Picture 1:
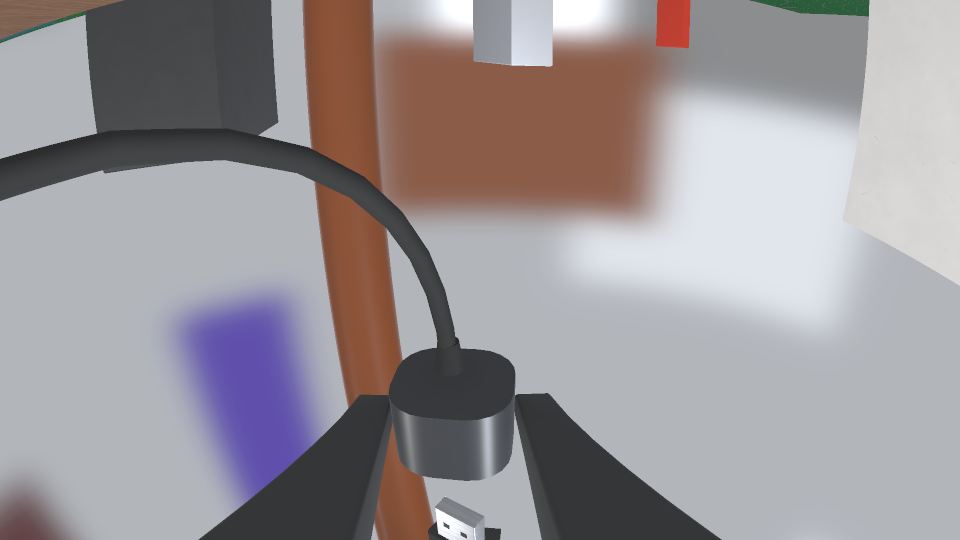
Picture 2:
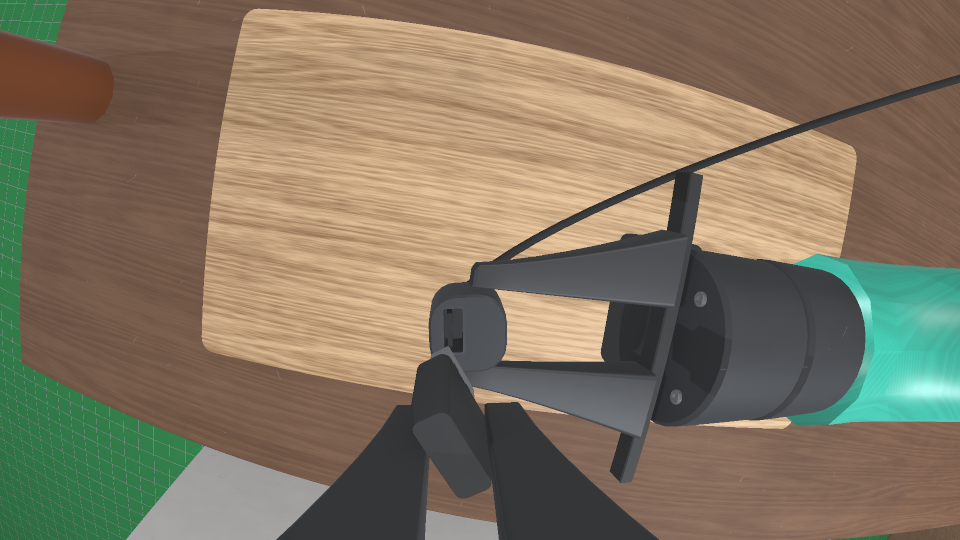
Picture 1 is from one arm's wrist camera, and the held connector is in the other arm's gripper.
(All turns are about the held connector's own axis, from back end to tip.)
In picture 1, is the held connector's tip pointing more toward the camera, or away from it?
toward
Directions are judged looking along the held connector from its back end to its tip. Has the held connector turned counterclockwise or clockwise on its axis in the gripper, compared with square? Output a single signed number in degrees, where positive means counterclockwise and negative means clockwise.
26.8
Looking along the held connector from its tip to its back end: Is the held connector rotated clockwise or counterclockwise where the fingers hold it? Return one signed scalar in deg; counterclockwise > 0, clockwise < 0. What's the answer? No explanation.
-26.8
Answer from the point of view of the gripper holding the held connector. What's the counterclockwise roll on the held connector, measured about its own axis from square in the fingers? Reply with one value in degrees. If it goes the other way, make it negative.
26.8
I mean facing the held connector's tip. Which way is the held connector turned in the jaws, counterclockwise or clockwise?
clockwise
